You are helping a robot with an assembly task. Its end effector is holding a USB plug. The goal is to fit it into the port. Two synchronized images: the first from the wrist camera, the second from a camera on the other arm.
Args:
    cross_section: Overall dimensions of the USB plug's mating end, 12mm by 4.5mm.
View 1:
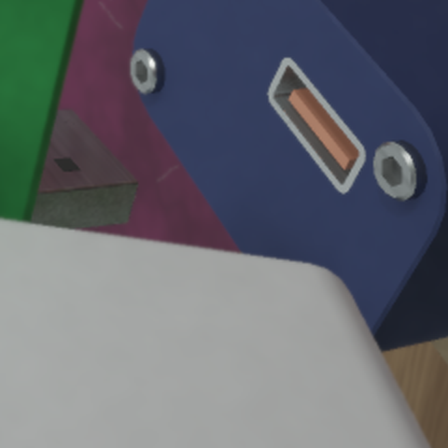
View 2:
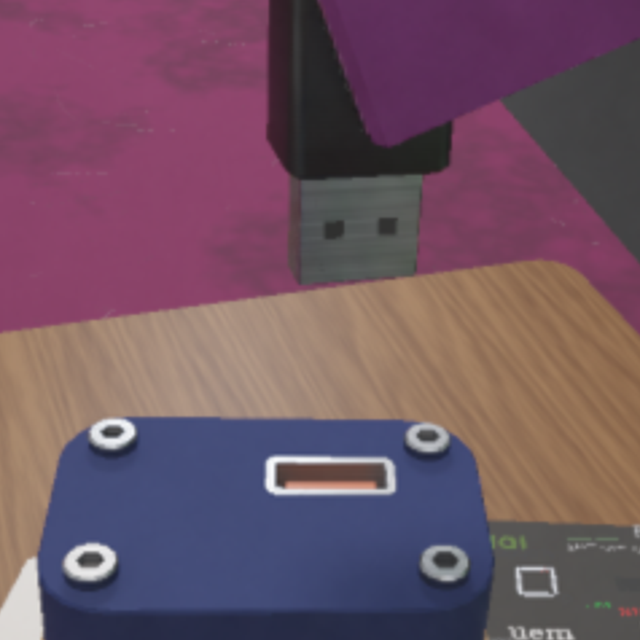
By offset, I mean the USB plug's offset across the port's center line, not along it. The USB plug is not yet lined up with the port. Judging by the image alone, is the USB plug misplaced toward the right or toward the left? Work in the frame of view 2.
Toward the right
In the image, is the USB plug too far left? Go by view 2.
No
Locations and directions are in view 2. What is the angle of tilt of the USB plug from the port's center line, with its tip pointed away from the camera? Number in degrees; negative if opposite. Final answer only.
-3
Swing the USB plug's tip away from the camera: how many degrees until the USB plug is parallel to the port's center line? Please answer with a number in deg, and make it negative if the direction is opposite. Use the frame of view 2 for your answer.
+3
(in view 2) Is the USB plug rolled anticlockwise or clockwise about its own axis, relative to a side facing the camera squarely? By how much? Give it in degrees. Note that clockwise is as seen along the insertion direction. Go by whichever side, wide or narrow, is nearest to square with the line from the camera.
17° anticlockwise
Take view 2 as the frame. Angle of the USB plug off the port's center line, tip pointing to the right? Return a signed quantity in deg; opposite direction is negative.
0
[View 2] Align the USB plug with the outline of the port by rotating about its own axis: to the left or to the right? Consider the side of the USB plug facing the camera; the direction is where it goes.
Left
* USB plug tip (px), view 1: (99, 163)
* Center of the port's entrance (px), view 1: (314, 123)
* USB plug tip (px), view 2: (351, 271)
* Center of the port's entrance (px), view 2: (331, 475)
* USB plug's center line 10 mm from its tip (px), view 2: (356, 177)
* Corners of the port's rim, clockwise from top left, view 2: (274, 461), (385, 463), (388, 489), (274, 489)
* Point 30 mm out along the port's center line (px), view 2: (343, 231)
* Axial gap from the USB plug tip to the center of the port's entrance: 26 mm
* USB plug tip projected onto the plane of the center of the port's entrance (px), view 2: (340, 476)
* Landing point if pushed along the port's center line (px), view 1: (320, 131)
